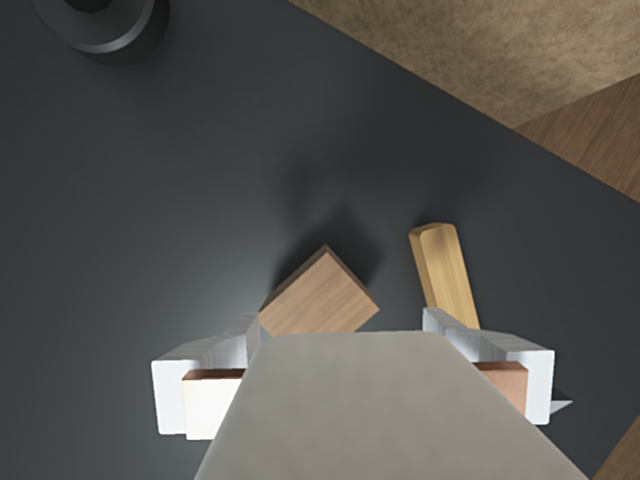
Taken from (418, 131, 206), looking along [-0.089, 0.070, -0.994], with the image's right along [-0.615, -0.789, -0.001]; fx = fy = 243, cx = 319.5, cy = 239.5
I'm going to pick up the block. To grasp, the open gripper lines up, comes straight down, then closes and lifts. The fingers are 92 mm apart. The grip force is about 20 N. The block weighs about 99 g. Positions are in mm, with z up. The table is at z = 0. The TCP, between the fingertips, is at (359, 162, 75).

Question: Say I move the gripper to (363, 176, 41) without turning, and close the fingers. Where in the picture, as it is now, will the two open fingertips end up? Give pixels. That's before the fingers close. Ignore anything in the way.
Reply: (251, 314) and (382, 311)

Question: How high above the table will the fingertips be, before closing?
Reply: 41 mm

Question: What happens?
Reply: It's held firmly, and lifts cleanly.
